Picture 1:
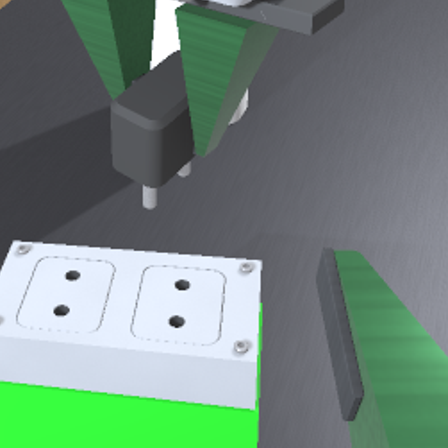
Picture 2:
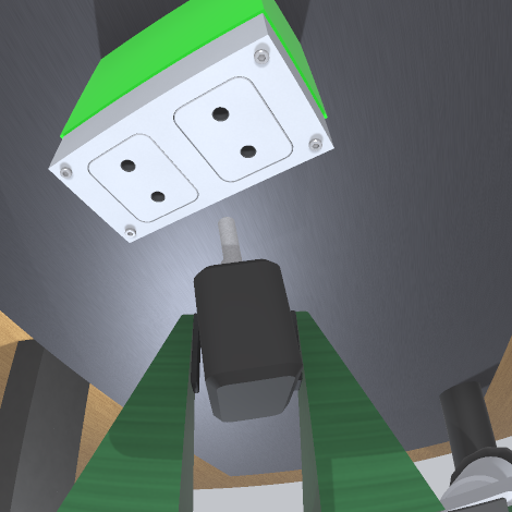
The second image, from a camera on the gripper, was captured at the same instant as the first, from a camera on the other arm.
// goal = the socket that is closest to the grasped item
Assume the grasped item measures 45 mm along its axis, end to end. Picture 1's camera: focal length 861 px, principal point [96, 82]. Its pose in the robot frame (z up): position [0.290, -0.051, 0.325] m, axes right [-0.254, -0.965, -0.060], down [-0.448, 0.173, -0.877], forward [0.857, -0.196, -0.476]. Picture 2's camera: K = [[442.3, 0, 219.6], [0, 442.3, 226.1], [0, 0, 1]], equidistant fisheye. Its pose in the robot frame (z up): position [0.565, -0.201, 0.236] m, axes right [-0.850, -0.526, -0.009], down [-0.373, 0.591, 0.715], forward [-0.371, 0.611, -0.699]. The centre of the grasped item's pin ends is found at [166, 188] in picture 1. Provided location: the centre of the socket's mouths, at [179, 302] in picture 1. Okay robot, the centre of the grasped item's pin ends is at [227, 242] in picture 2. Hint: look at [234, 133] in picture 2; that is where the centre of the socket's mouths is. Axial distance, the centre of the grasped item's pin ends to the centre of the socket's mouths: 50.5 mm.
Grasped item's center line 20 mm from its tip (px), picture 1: [167, 144]
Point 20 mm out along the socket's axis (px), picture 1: [178, 259]
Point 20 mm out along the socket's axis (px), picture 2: [235, 167]
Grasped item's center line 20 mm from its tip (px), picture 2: [237, 306]
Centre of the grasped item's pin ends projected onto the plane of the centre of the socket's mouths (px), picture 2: [226, 138]
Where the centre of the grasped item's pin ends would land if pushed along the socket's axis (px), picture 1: [169, 302]
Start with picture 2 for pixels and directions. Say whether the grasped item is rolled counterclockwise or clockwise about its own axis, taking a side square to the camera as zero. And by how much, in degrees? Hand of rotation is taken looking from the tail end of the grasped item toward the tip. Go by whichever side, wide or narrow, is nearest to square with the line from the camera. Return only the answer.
4° clockwise
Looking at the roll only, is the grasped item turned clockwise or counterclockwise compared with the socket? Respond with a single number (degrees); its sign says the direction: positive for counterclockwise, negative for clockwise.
-30
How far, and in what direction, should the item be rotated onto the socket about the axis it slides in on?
30 degrees counterclockwise
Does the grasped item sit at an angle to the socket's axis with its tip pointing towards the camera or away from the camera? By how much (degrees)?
7° towards
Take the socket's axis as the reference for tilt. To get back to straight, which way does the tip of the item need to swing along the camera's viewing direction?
Away from the camera
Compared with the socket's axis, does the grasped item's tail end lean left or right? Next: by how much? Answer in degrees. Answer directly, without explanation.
8° right
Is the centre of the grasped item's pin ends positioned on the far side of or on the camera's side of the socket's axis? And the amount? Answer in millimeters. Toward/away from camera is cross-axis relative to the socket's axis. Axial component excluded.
2 mm to the far side
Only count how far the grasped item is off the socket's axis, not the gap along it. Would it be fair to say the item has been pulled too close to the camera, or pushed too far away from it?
pushed
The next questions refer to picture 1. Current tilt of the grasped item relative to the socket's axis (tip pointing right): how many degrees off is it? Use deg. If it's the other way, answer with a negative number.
-2
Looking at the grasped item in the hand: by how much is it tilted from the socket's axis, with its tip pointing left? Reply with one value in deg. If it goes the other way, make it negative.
2
